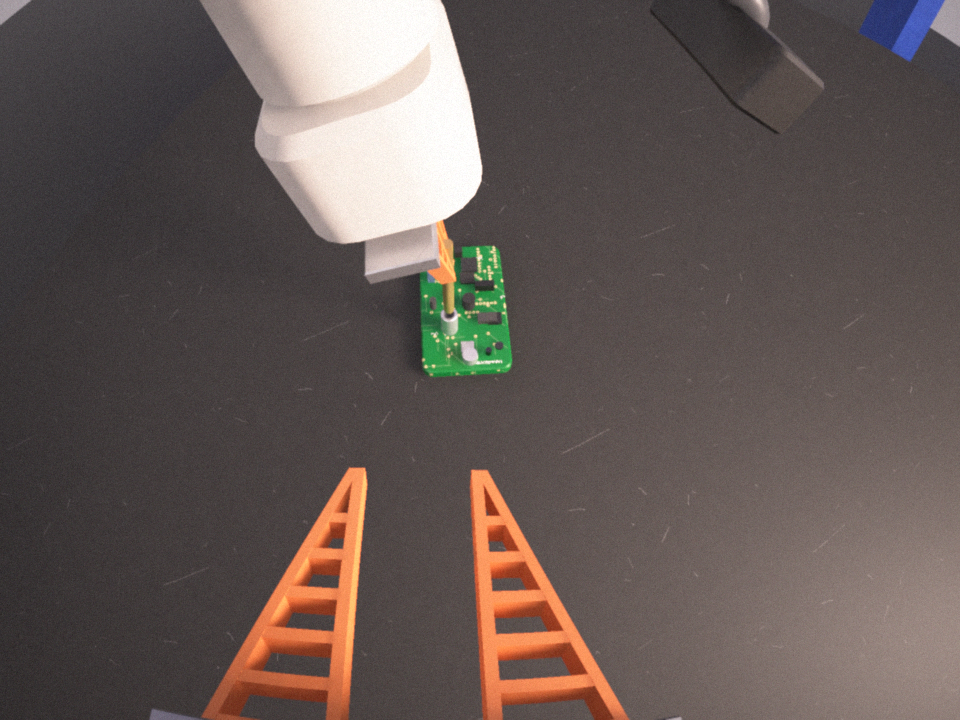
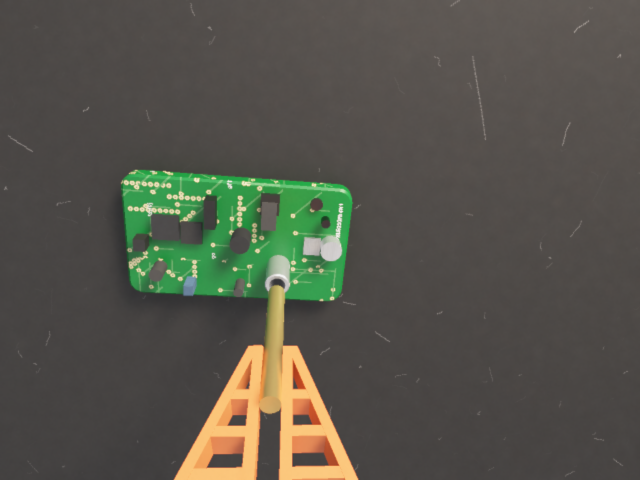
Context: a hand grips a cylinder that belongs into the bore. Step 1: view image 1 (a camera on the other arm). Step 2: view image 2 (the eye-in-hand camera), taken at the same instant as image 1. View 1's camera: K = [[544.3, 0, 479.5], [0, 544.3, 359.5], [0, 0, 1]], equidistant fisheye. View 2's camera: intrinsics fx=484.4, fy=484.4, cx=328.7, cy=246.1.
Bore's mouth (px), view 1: (448, 313)
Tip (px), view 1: (448, 308)
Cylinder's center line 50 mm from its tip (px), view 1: (446, 248)
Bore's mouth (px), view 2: (277, 285)
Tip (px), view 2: (276, 292)
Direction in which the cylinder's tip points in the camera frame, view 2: [-0.07, -0.43, 0.90]
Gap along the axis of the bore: 4.8 mm
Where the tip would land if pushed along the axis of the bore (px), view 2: (277, 285)
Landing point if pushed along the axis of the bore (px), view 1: (449, 313)
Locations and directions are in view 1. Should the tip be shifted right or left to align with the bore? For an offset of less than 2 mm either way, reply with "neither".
neither
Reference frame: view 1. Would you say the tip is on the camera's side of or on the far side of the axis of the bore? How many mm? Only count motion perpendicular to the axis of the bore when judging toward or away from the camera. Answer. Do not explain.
Far side, 0.1 mm
